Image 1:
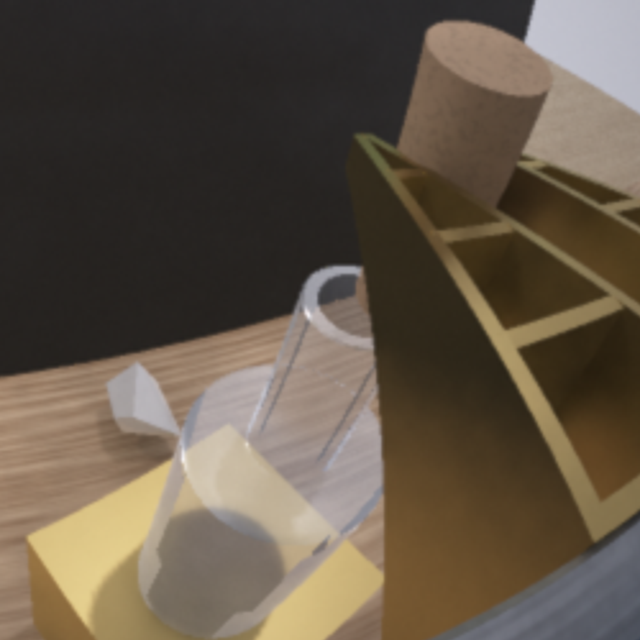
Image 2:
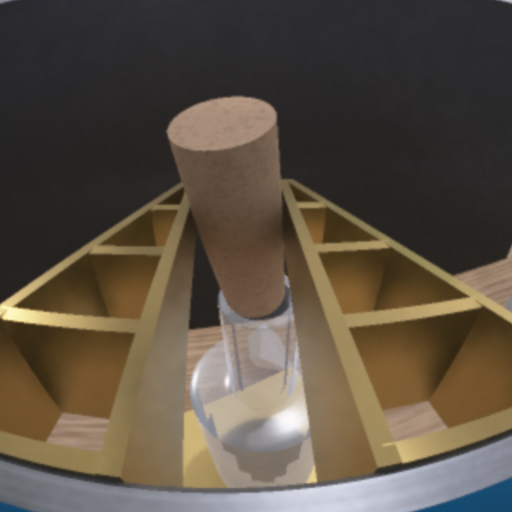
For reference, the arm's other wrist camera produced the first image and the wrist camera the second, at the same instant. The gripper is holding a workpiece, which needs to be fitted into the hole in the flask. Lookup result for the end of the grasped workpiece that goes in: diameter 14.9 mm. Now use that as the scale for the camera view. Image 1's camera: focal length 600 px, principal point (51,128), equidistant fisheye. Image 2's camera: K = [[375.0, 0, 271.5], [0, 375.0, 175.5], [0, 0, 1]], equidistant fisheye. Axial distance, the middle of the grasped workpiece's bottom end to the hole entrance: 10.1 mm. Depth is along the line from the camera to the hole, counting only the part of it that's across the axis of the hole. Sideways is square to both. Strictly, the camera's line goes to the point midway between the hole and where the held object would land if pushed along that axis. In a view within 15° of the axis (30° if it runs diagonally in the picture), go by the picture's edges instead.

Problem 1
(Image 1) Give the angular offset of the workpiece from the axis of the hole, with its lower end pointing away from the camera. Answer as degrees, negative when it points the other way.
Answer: +10
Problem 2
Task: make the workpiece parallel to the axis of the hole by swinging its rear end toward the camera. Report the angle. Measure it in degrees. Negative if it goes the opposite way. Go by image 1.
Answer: -10
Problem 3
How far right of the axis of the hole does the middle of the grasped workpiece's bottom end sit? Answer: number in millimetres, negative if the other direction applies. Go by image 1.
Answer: +4.7
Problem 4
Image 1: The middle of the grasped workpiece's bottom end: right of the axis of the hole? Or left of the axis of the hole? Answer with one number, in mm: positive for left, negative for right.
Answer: -4.7
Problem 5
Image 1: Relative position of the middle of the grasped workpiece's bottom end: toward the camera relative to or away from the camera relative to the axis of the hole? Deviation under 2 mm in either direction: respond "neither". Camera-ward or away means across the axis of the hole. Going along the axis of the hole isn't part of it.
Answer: toward
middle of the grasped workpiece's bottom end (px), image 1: (394,294)
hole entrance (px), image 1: (359,304)
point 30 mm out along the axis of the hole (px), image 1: (416,152)
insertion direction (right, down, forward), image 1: [-0.01, 0.88, 0.48]
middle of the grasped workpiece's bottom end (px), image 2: (254,292)
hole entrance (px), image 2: (260,296)
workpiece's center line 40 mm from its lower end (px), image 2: (222,126)
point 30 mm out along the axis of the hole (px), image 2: (258,193)
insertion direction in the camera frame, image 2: [-0.01, 0.88, 0.48]
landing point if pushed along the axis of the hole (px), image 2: (255,322)
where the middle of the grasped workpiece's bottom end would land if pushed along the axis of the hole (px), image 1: (372,339)
